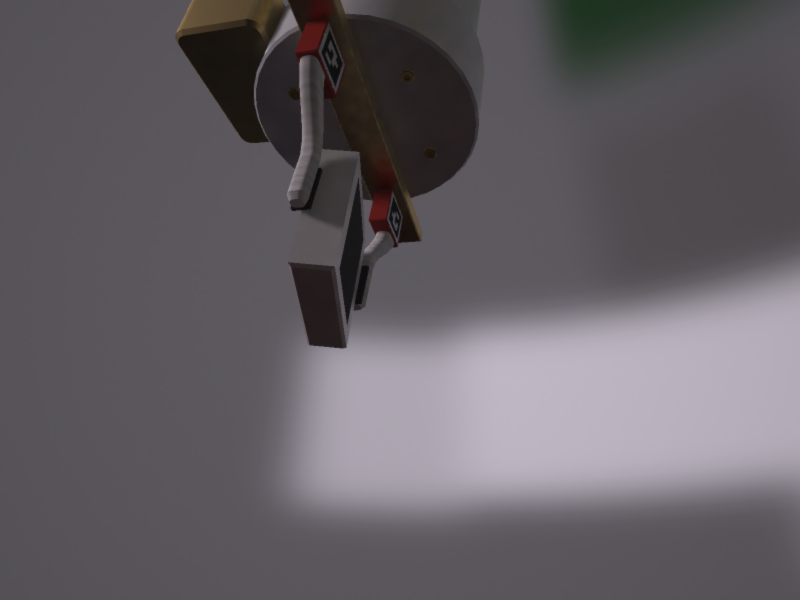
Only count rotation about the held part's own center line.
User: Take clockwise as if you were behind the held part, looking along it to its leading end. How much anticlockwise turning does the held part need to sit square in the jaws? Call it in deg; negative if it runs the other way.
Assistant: -15.4
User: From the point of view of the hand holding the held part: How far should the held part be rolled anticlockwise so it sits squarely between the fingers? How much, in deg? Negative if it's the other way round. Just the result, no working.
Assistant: -15.4
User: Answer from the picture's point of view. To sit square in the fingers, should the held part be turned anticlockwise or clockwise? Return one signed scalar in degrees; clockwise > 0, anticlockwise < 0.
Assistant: -15.4
